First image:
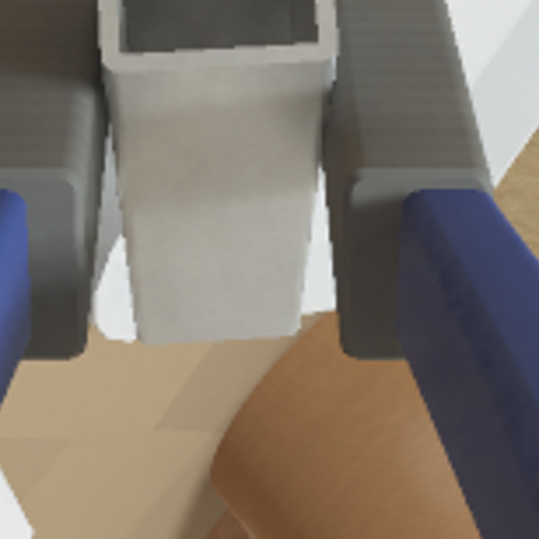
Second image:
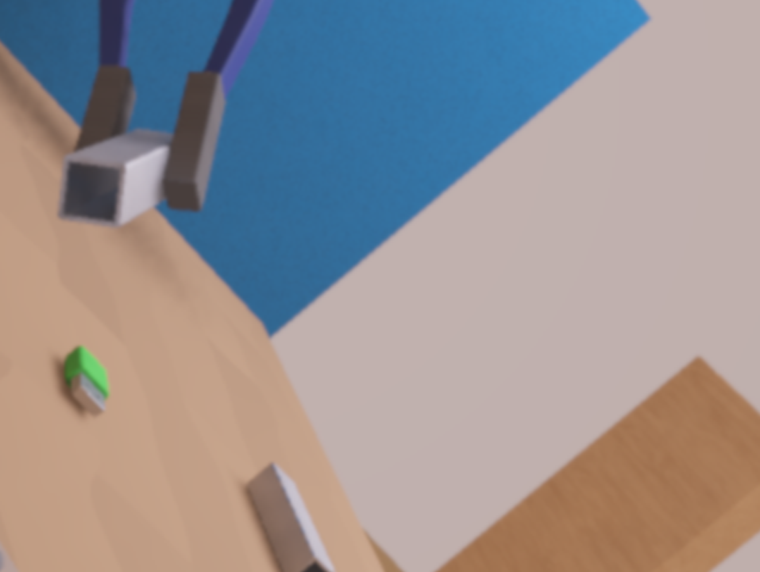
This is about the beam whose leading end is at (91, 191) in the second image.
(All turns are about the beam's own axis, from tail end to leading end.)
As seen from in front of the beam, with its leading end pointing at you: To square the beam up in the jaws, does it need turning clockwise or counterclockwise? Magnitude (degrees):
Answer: Counterclockwise, 4°
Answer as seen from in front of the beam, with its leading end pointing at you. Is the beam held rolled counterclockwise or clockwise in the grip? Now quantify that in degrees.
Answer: Clockwise, 4°
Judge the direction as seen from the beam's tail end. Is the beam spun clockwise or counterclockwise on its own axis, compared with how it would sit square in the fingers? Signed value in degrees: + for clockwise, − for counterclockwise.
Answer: -4
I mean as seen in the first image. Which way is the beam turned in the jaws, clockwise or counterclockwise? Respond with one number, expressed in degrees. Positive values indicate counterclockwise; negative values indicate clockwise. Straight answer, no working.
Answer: +4
